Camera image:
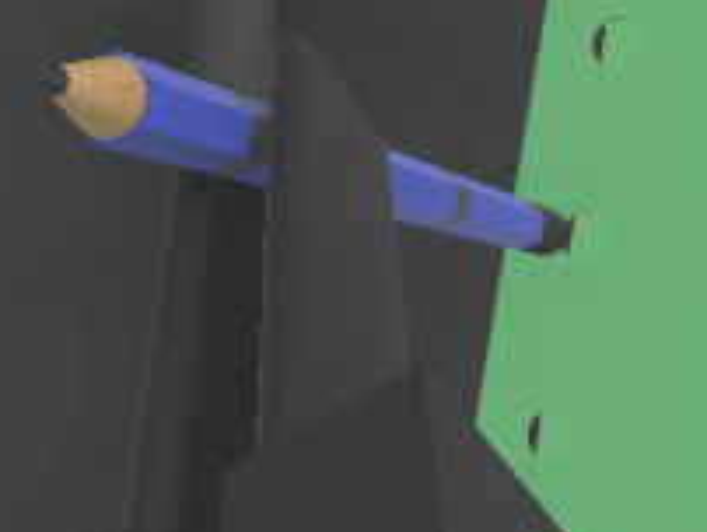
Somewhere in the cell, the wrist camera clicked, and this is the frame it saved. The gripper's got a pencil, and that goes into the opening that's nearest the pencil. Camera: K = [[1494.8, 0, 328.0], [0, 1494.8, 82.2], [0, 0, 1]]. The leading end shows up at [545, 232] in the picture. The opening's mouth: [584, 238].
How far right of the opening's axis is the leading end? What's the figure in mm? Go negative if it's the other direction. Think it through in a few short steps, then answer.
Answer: Leading end at [545, 232], opening at [584, 238]
Gap along the axis ≈ 9.7 mm
Pushed straight in, it lands at [560, 237]
Its miss has a component of 23.5 px left
Scale that way ≈ 6.32 px/mm
Offset = 23.5 / 6.32 = 3.7 mm
Answer: -3.7

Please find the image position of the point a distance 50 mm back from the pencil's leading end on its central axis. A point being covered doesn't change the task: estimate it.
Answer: [441, 200]

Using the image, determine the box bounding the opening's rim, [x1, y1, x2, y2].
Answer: [558, 211, 610, 264]

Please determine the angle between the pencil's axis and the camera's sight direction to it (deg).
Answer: 15°

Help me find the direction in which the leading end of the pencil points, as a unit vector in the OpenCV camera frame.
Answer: [0.38, 0.17, 0.91]

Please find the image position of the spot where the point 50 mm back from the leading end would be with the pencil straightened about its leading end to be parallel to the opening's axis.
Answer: [441, 200]
